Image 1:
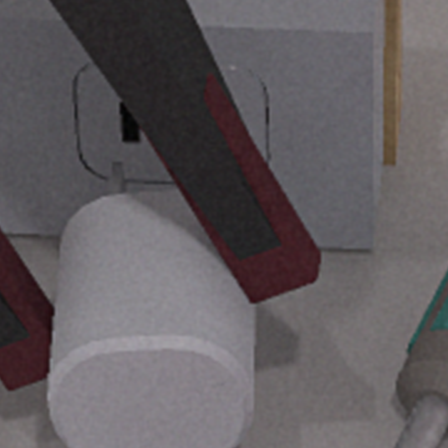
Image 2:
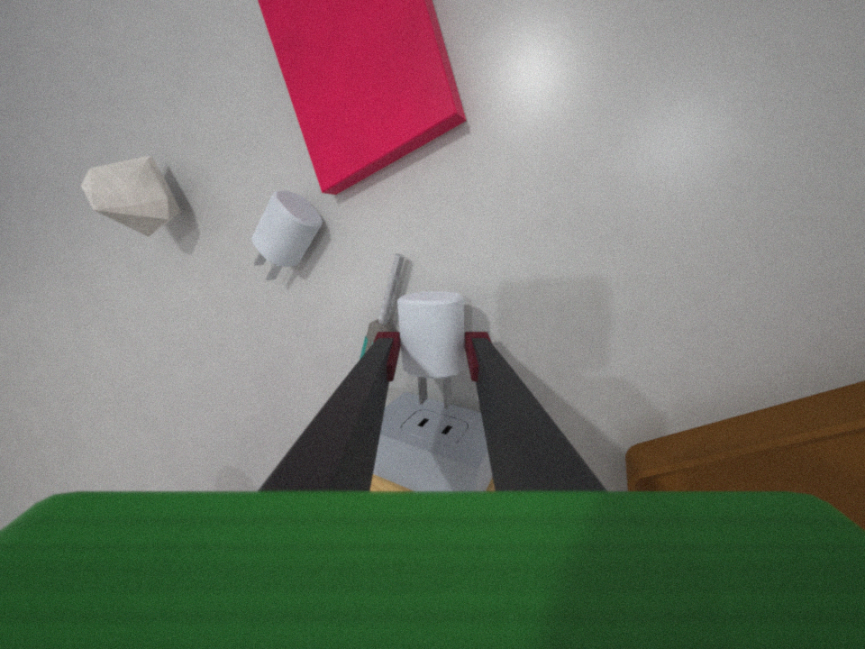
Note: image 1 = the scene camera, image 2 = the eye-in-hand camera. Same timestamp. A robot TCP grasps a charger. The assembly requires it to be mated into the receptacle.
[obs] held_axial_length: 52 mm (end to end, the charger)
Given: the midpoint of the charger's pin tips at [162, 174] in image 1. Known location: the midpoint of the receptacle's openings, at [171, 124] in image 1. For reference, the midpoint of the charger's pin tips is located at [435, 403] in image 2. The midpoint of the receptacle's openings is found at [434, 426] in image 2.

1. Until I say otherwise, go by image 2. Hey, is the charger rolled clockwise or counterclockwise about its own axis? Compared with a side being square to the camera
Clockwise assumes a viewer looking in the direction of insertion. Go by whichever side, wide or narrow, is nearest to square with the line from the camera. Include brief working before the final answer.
Across its tip, its midline runs from [422, 401] to [449, 406]
Square to the camera, that would run from [420, 404] to [450, 402]
So it's rolled about 24° clockwise
Answer: Clockwise
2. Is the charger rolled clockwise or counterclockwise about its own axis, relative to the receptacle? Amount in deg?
Counterclockwise, 3°
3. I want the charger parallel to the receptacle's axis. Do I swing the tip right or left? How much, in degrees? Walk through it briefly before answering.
Tip at [435, 403]
50 mm back along its center line: [430, 300]
If it were straight, that would be at [440, 300]
The difference has a component of 10.0 px left
At about 2.3 px/mm, that's 10.0 / 2.3 = 4.3 mm
Its back end leans asin(4.3 / 50) = 5° that way, so its tip points right
Answer: Left, 5°
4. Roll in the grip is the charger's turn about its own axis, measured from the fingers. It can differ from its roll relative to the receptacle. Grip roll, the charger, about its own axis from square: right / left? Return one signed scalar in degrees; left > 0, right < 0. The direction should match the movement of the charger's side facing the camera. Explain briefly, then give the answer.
Across its tip, its midline runs from [422, 401] to [449, 406]
Square in the fingers, that would run from [420, 404] to [450, 403]
So it's rolled about 24° left
Answer: +24
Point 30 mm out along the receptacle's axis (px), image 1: [148, 253]
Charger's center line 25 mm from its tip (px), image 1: [156, 282]
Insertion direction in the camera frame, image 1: [0.08, -0.68, 0.73]
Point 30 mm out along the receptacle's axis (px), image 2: [437, 368]
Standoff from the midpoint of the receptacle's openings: 12.2 mm
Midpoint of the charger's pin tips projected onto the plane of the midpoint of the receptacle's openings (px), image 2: [434, 426]
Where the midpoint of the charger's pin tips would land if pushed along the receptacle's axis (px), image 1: [171, 123]
